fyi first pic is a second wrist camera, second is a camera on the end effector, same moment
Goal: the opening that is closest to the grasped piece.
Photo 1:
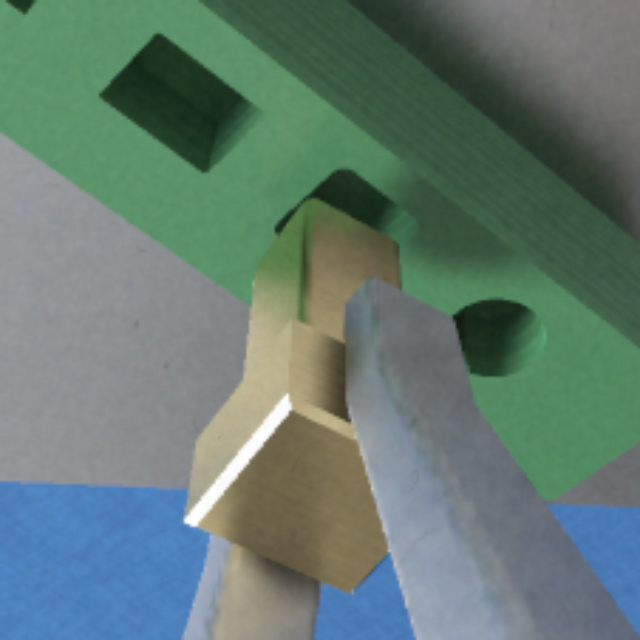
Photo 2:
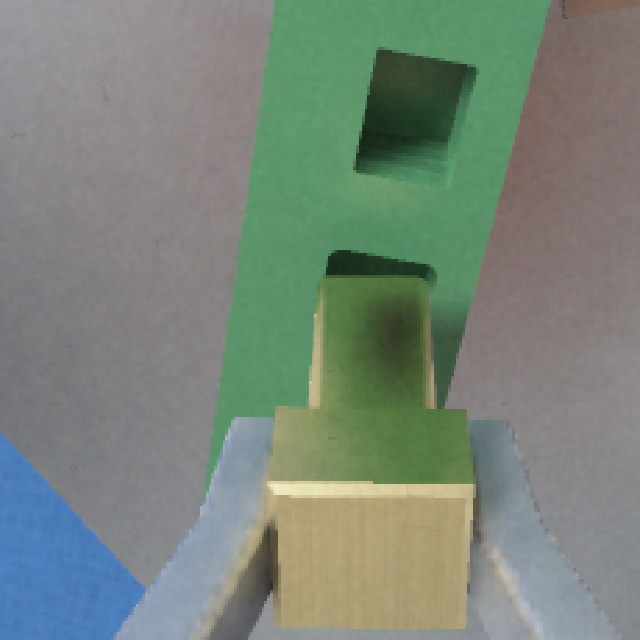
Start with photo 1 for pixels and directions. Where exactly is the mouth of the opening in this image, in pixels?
[347, 228]
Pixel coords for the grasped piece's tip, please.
[326, 259]
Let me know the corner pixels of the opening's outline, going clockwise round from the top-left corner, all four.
[268, 230], [342, 162], [426, 226], [350, 290]
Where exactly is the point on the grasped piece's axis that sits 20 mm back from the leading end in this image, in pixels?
[324, 348]
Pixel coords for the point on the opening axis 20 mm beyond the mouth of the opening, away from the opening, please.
[342, 314]
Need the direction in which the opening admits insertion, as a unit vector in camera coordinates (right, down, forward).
[0.03, -0.51, 0.86]
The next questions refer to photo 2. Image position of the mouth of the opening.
[375, 302]
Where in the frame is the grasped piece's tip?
[372, 322]
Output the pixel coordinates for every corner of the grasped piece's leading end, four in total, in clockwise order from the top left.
[317, 276], [429, 277], [425, 366], [318, 365]
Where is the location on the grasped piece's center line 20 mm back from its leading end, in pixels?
[371, 410]
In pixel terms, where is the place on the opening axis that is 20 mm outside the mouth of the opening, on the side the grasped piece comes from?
[368, 382]
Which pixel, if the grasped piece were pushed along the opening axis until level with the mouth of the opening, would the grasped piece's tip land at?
[376, 285]
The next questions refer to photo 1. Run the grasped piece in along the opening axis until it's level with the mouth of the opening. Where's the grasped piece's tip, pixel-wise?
[329, 218]
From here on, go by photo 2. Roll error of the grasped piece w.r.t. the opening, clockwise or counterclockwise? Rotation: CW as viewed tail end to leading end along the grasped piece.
Counterclockwise
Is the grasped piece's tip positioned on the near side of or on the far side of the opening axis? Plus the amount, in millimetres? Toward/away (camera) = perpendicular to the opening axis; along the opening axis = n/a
3 mm to the near side
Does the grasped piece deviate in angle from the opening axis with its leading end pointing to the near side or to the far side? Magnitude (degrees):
0°
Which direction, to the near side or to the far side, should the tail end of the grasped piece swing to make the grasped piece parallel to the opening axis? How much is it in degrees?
0°
